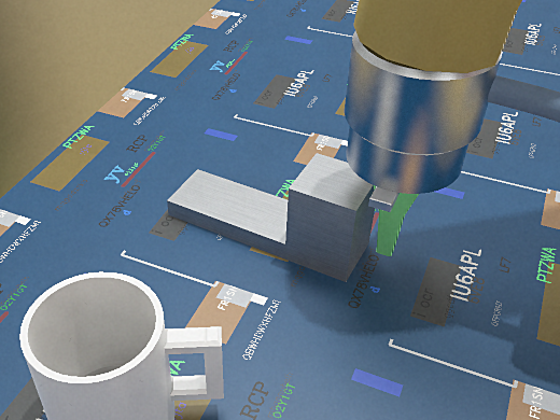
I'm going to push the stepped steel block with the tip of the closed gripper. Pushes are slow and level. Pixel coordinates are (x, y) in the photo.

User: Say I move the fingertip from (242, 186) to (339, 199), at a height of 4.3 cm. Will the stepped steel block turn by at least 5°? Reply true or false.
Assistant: false
